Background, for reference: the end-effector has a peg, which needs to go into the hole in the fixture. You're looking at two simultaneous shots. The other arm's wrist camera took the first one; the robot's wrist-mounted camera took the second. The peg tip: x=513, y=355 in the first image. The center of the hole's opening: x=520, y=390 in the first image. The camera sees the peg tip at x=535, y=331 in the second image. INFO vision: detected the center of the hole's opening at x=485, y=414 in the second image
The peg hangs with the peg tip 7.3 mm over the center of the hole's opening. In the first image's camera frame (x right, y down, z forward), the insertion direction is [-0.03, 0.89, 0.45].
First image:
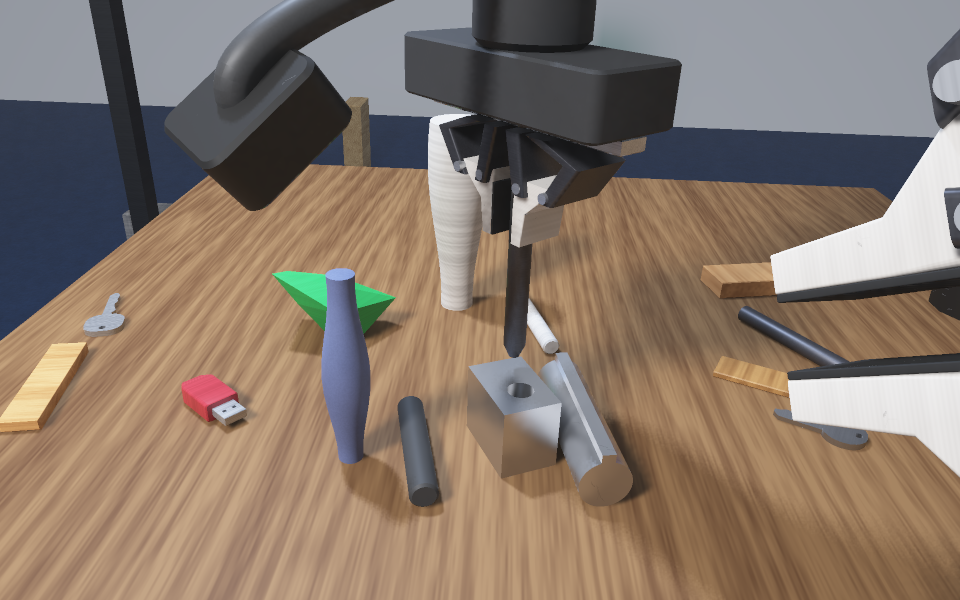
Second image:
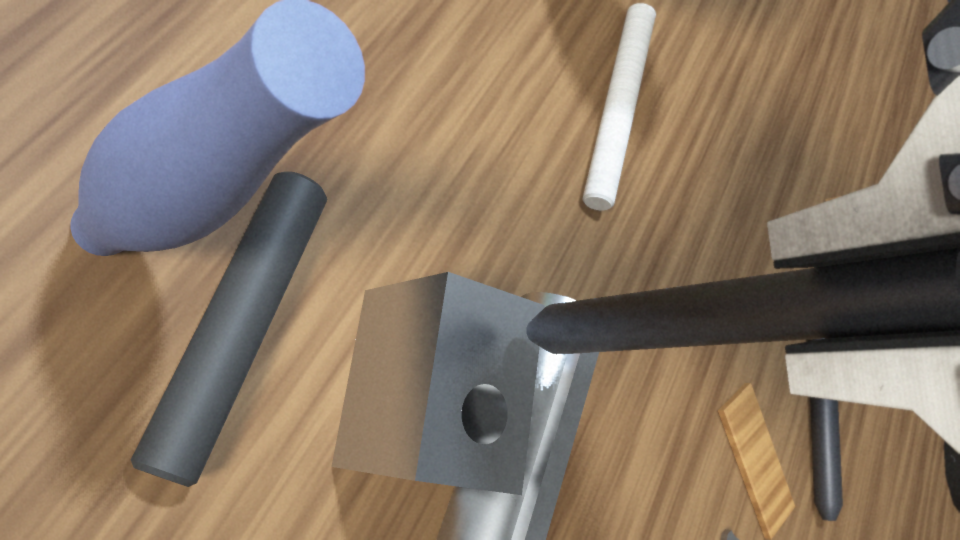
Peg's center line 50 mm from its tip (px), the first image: x=519, y=258
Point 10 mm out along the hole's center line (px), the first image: x=521, y=371
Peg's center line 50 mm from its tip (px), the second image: x=745, y=310
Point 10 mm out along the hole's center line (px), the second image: x=516, y=415
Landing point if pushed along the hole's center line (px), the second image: x=512, y=333
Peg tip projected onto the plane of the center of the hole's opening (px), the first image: x=513, y=368
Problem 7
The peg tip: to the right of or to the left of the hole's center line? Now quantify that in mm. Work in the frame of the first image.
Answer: Left, 4.2 mm
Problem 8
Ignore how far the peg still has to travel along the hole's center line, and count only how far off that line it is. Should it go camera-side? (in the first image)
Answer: Yes.
